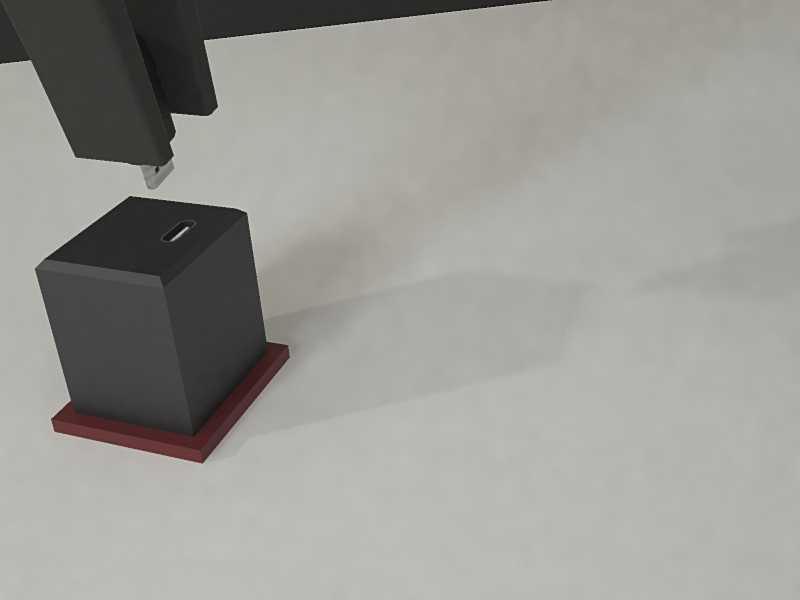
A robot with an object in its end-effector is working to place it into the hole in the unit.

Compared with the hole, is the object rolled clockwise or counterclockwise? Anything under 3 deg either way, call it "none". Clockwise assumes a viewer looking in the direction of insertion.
none

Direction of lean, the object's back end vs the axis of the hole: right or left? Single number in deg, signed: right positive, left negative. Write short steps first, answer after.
Bottom at [161, 178]
10 mm back along its center line: [146, 134]
If it were straight, that would be at [151, 129]
The difference has a component of 5.6 px left
At about 5.39 px/mm, that's 5.6 / 5.39 = 1.0 mm
Its back end leans asin(1.0 / 10) = 6° that way, so its bottom points right
=> -6

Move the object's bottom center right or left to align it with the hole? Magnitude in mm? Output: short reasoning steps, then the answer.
Bottom at [161, 178], hole at [178, 230]
Gap along the axis ≈ 11.5 mm
Pushed straight in, it lands at [171, 230]
Its miss has a component of 7.3 px left
Scale that way ≈ 5.08 px/mm
Offset = 7.3 / 5.08 = 1.4 mm
=> Right, 1.4 mm

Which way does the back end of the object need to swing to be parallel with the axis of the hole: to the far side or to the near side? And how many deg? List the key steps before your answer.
If it were straight, the object would be seen about 68° from end-on
It's seen about 59° from end-on
Its back end leans 68 - 59 = 9° to the near side, so its bottom points to the far side
=> Far side, 9 deg

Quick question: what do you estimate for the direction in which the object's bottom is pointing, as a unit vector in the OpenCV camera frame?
[0.12, 0.76, 0.64]
